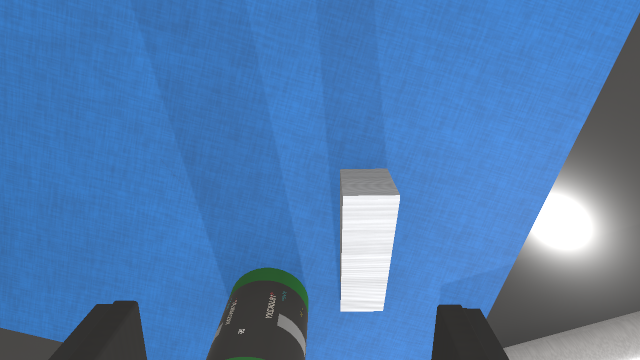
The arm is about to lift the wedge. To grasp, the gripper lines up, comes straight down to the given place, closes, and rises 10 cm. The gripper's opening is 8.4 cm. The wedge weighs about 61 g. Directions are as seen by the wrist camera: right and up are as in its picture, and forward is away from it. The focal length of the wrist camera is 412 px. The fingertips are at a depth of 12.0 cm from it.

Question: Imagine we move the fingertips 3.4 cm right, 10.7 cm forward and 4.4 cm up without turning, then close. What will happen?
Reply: It's held firmly, and lifts cleanly.
